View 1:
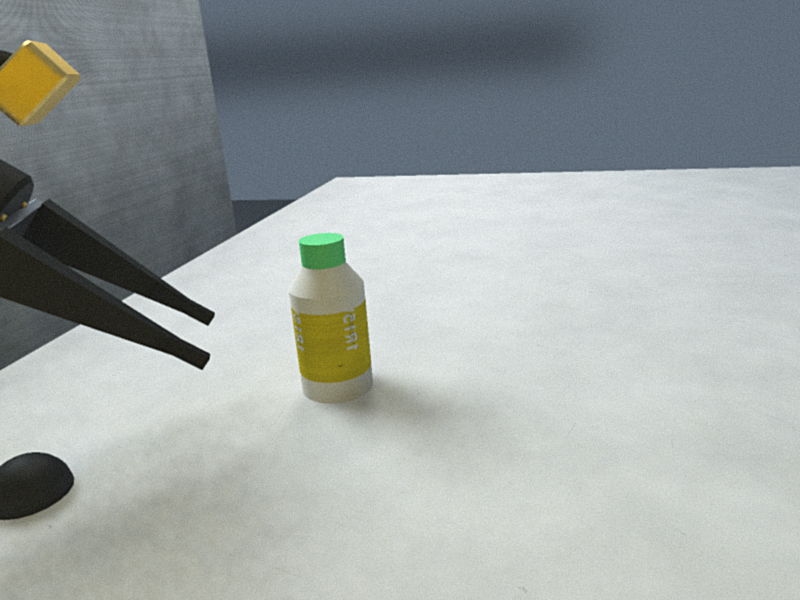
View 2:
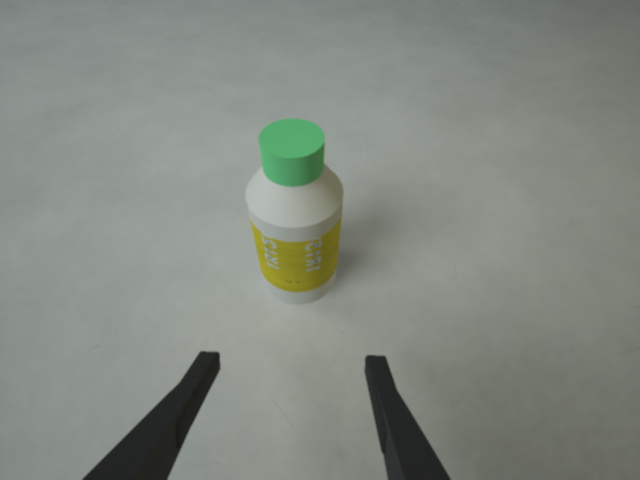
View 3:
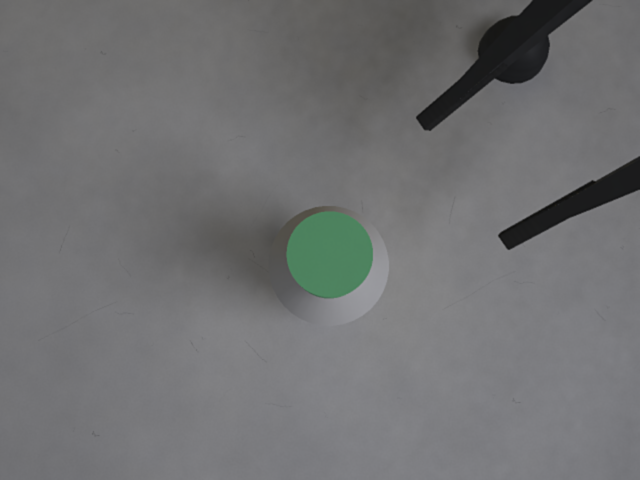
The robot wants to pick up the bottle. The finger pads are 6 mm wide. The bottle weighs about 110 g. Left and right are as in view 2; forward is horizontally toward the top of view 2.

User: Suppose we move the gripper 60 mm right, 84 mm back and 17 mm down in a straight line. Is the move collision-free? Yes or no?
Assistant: Yes
